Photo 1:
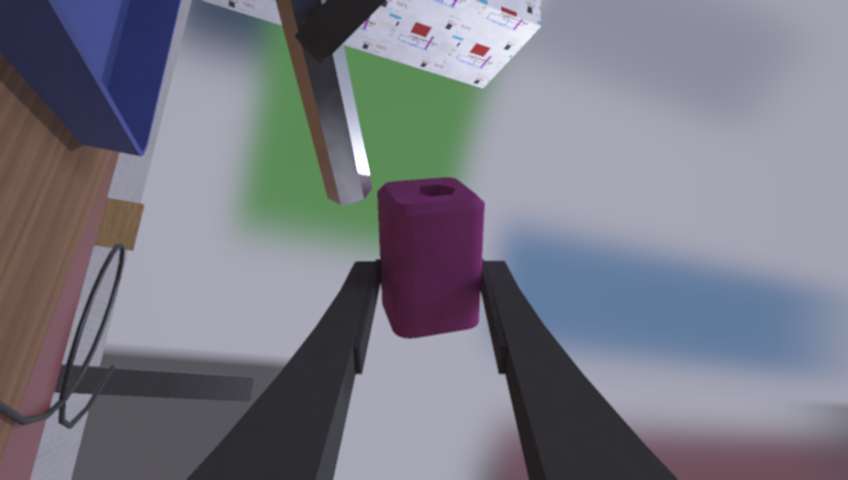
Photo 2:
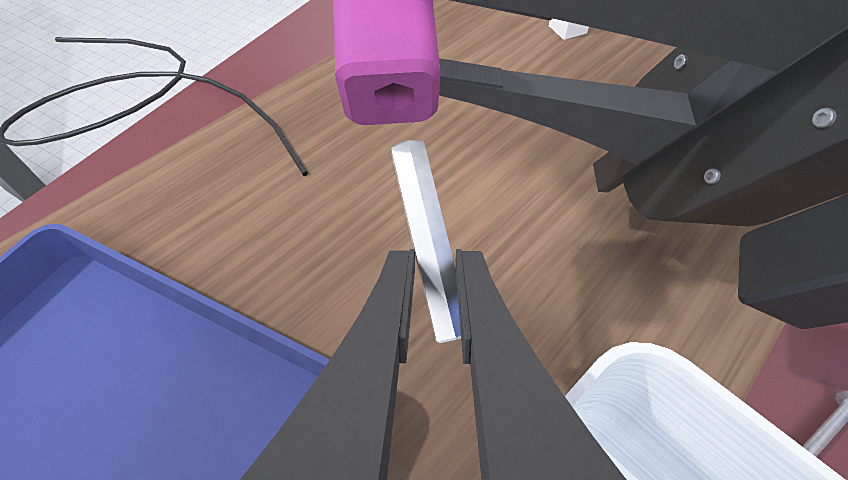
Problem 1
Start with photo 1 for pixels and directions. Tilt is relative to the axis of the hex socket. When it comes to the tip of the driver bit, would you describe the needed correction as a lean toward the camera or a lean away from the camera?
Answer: Toward

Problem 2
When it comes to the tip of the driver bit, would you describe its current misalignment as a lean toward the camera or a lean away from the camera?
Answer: Away

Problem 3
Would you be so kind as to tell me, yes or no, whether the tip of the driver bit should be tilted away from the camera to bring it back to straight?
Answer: No

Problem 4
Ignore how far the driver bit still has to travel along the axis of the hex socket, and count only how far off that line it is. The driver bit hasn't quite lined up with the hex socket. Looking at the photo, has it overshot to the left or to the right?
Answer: It has overshot to the left.

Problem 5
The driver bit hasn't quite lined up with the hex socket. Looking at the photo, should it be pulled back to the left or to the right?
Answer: It should be pulled back to the right.

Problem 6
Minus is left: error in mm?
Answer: -19 mm

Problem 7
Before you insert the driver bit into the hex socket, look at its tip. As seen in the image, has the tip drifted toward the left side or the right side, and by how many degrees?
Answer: The right side, 7 degrees

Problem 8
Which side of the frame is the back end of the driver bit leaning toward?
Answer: Left

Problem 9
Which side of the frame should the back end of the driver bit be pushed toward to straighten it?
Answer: Right

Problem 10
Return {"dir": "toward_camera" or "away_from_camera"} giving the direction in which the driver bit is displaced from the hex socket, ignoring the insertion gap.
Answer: {"dir": "toward_camera"}
